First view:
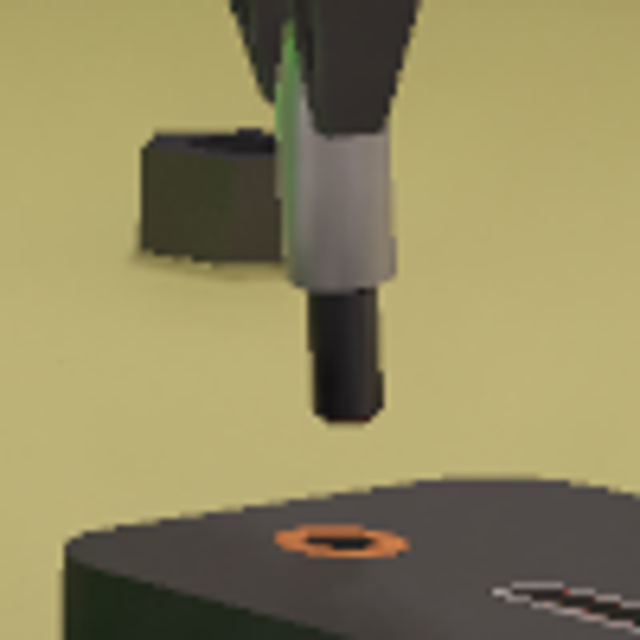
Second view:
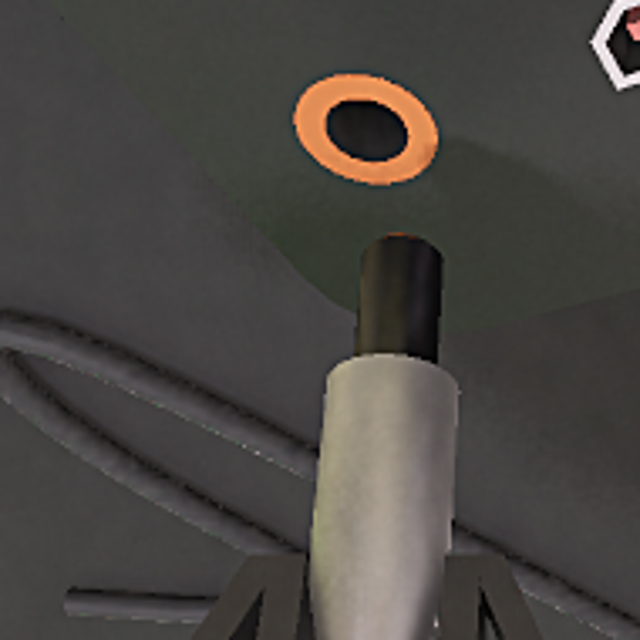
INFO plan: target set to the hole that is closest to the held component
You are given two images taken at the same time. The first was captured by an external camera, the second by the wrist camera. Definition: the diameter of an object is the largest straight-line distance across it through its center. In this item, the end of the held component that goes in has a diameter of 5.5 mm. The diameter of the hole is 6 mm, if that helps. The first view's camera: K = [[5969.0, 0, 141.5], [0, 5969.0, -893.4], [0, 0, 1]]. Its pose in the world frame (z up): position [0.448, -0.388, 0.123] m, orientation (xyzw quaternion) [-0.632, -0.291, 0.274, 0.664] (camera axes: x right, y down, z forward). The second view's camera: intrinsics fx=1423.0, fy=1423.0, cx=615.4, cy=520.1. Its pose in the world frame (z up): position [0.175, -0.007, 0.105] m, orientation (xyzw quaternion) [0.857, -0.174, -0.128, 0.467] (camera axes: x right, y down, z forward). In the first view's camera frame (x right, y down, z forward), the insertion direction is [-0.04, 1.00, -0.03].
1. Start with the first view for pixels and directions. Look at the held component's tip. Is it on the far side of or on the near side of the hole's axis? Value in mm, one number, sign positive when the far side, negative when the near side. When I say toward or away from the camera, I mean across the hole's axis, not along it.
-4.1

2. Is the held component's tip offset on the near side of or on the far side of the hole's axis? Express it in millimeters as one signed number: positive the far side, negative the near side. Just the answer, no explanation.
-4.1

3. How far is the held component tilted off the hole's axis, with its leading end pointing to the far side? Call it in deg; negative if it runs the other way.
5.5

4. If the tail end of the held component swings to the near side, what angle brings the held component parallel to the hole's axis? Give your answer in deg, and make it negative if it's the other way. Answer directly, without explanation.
-5.5
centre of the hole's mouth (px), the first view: [341, 542]
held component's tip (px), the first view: [348, 419]
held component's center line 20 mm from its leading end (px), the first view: [334, 158]
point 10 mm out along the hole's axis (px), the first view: [346, 410]
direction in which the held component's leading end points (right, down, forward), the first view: [0.06, 1.00, 0.06]
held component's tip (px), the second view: [404, 250]
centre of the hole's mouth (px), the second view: [366, 130]
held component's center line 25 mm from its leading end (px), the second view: [378, 586]
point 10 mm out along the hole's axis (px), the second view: [344, 233]
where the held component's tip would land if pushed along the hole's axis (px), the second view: [423, 146]
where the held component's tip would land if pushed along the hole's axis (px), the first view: [343, 553]
